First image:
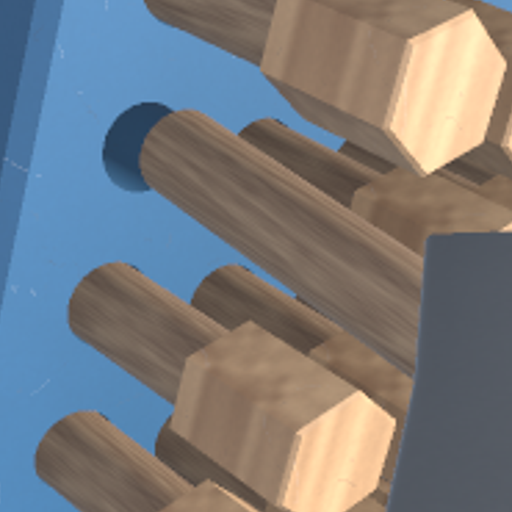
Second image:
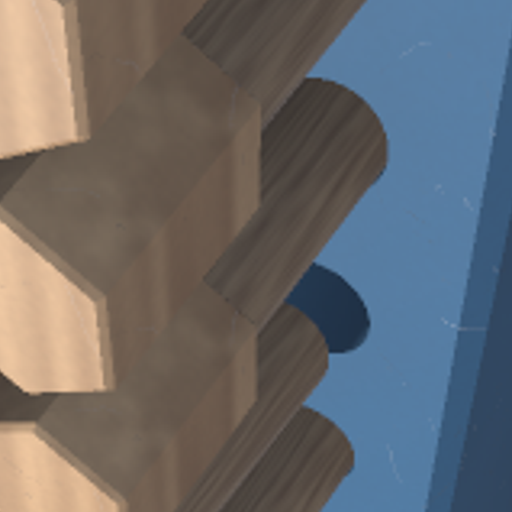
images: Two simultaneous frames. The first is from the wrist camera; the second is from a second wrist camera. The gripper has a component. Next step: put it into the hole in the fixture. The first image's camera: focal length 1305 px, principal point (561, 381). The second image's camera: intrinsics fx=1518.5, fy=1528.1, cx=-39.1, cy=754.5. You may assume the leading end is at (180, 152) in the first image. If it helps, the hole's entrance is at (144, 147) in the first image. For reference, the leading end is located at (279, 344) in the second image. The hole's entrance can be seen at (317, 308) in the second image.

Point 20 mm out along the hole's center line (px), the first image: (249, 206)
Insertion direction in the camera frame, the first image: [-0.75, -0.42, 0.51]
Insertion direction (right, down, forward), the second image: [0.57, -0.76, 0.30]
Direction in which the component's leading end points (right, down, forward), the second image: [0.59, -0.72, 0.37]
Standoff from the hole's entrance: 5 mm
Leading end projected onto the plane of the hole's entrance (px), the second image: (303, 311)
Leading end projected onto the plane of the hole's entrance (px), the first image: (156, 139)

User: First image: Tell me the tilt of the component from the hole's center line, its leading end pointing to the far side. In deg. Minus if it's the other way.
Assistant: -1

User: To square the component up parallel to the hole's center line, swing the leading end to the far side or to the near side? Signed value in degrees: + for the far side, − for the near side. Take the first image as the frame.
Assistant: 1

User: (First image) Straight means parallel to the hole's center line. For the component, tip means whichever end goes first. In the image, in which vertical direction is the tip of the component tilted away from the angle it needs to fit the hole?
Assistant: Up
